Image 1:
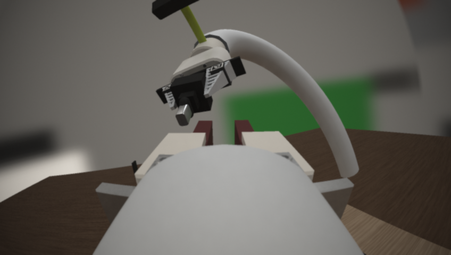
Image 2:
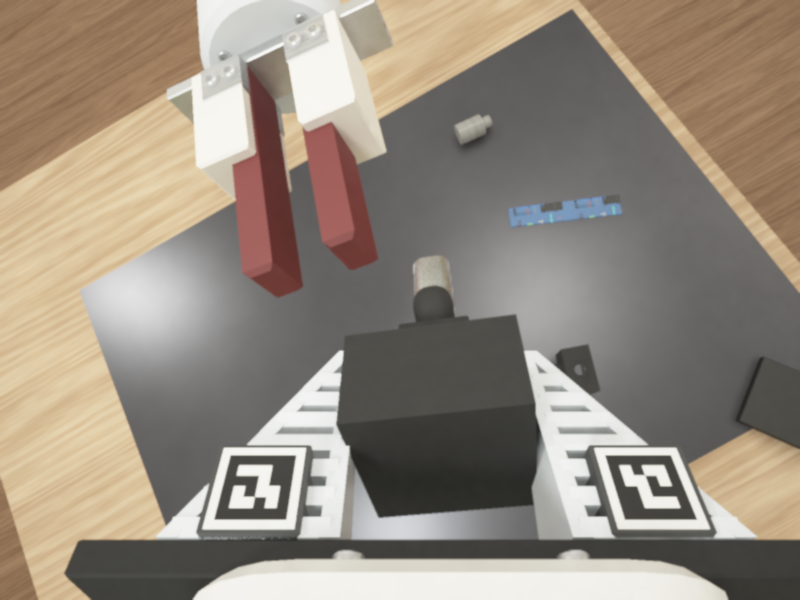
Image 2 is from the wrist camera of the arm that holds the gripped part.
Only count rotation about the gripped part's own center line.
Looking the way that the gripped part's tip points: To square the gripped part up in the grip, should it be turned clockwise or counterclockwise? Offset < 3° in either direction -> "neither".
Clockwise
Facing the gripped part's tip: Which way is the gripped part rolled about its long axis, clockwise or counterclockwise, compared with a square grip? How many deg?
Clockwise, 10°
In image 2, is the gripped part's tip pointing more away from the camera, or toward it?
Away
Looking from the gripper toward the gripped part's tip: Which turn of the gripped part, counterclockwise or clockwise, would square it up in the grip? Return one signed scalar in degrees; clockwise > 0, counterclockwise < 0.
+10
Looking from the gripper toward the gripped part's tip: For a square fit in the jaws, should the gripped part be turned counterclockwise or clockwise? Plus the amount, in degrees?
Clockwise, 10°
